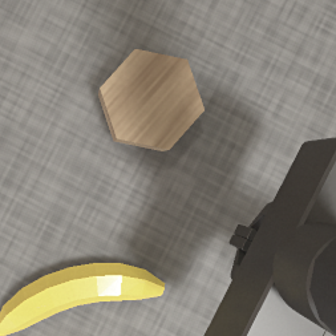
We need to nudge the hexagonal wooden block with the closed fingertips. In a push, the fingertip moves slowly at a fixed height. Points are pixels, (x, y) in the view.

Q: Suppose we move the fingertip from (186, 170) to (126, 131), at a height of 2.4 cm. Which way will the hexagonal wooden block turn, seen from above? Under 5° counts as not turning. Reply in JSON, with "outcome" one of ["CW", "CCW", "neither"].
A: {"outcome": "CW"}
